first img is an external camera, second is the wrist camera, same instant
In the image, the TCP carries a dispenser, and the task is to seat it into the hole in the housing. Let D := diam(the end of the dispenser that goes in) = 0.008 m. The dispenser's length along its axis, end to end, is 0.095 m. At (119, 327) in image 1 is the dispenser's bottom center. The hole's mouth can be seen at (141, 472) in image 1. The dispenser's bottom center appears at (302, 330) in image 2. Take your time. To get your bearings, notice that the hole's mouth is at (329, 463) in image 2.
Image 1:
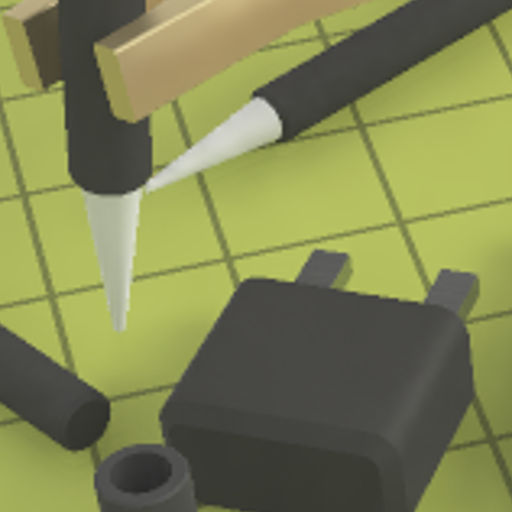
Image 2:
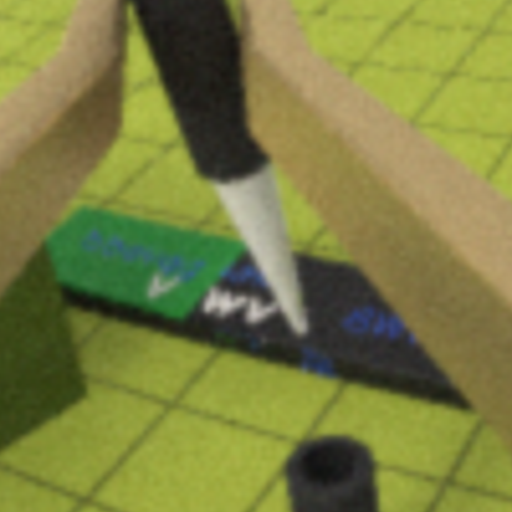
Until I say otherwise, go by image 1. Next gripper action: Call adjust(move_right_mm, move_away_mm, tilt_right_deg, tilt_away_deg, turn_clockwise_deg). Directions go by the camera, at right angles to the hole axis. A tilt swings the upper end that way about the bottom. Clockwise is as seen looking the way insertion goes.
adjust(-1.0, 0.7, -6, 8, 0)
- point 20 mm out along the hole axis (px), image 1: (118, 360)
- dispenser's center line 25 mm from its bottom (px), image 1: (111, 187)
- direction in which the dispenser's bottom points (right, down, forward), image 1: [-0.11, 0.63, 0.77]
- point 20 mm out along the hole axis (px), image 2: (315, 361)
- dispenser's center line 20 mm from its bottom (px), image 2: (257, 211)
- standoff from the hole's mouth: 0.026 m
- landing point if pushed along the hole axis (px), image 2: (321, 467)
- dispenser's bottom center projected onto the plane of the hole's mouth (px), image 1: (149, 474)
